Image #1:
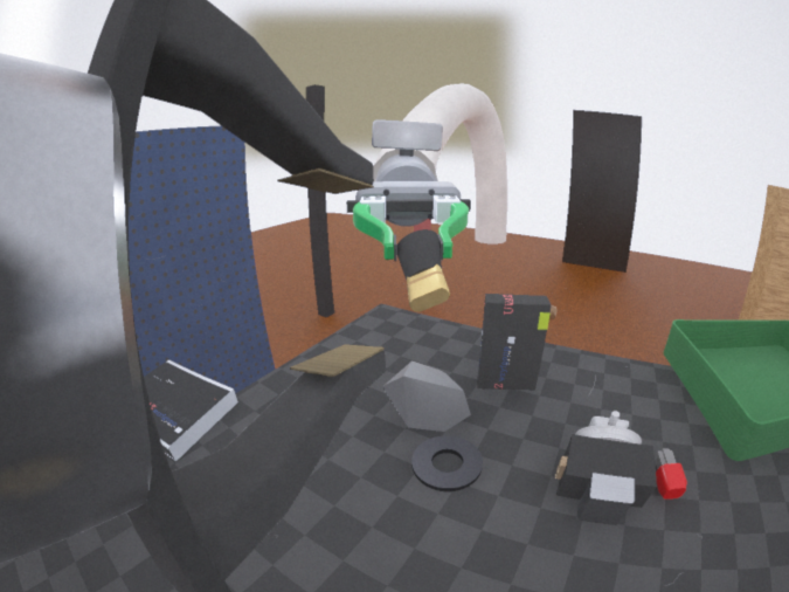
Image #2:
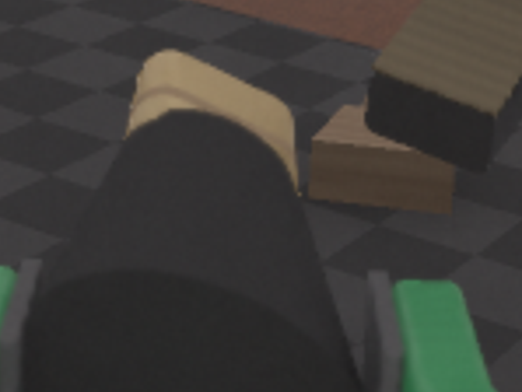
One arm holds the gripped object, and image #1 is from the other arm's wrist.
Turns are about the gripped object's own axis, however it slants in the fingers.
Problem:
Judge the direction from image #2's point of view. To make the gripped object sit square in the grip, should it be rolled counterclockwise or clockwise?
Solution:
Counterclockwise
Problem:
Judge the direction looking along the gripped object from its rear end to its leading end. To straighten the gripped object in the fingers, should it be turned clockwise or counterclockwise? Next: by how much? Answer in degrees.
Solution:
24° counterclockwise
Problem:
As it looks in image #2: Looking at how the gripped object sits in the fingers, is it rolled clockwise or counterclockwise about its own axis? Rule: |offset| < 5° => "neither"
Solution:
Clockwise
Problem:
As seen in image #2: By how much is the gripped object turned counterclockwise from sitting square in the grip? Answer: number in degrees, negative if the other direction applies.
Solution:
-24
